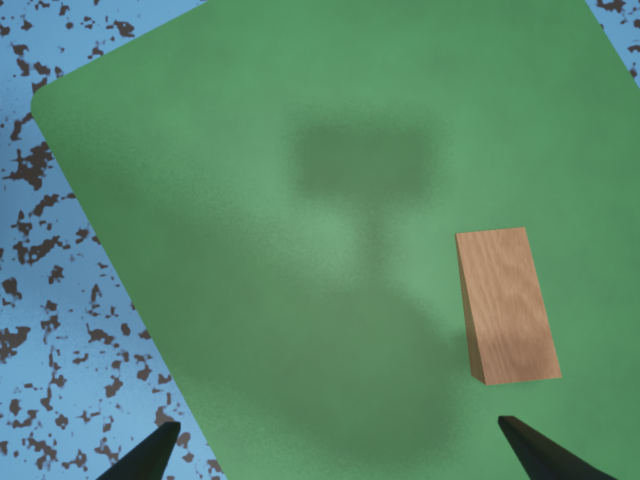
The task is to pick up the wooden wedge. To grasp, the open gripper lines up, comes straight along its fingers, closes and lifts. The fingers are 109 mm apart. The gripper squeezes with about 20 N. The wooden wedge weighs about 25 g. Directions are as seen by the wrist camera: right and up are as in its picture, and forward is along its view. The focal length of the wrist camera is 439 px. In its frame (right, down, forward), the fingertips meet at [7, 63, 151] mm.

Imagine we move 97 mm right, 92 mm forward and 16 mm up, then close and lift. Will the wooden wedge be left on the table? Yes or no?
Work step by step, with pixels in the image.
Open fingertips: [409, 325] and [604, 322]
Their height above the table: 14 mm
Way in: clear.
The fingers overlap it by 3 mm from their tips.
Width at the pads: 40 mm
Once gripped, the pads press on it about 5° from head-on.
Weight: about 25 g
Center of mass: [504, 319]
The pads can hold that.
Answer: No
